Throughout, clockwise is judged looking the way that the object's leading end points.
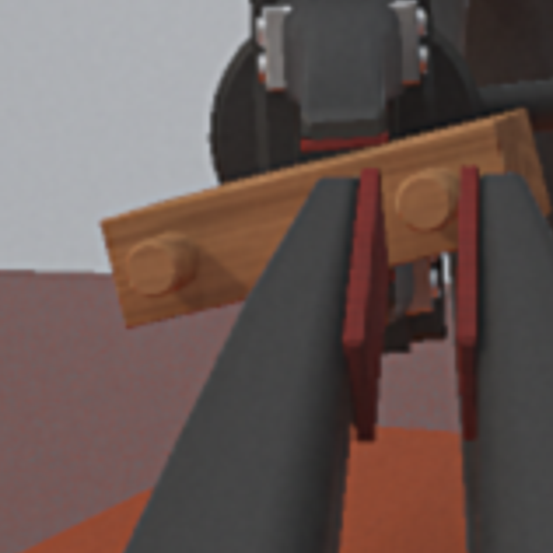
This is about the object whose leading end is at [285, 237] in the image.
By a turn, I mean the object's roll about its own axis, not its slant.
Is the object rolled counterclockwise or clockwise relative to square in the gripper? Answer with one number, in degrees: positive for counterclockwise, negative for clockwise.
-12
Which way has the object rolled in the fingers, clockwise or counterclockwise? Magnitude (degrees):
clockwise, 12 deg
